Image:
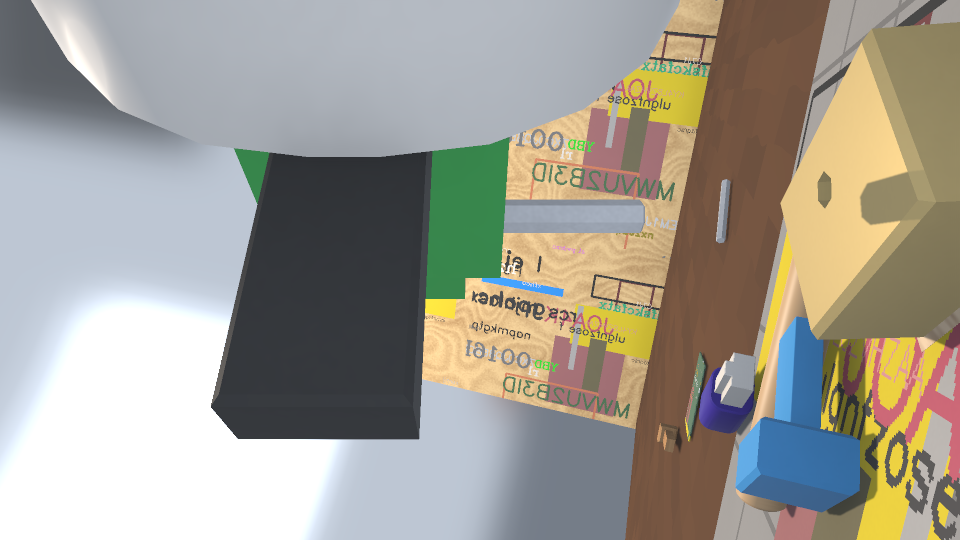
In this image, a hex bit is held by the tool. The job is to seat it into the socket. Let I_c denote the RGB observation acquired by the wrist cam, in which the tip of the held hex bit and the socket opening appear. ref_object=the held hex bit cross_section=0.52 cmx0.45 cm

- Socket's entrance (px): (824, 189)
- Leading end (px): (641, 216)
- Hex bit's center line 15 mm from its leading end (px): (544, 216)
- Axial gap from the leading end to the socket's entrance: 25.8 mm
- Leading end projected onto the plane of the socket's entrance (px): (817, 208)
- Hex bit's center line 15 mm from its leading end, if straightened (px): (544, 220)
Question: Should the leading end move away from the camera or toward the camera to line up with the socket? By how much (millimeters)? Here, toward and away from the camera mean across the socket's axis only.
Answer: Toward, 2.3 mm
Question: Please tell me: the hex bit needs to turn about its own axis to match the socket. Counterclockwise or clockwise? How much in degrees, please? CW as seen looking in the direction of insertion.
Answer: Clockwise, 5.3°
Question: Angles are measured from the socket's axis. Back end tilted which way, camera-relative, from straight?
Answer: Toward the camera.
